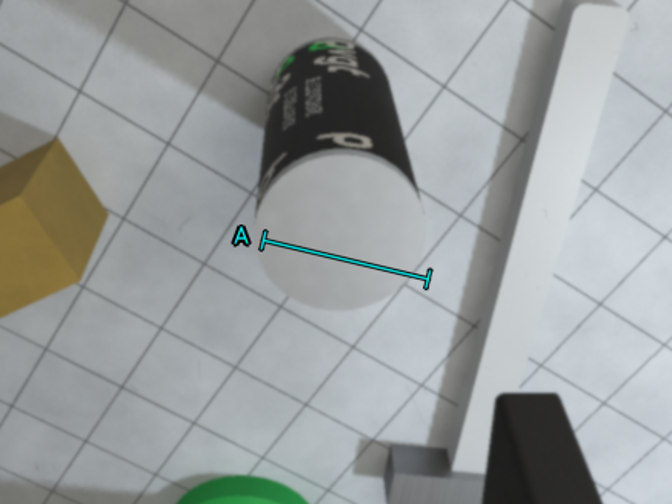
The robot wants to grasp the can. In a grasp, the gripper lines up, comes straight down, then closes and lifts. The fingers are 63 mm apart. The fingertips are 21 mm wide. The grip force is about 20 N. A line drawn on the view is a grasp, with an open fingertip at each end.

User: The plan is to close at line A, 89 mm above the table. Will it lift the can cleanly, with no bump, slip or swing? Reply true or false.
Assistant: false
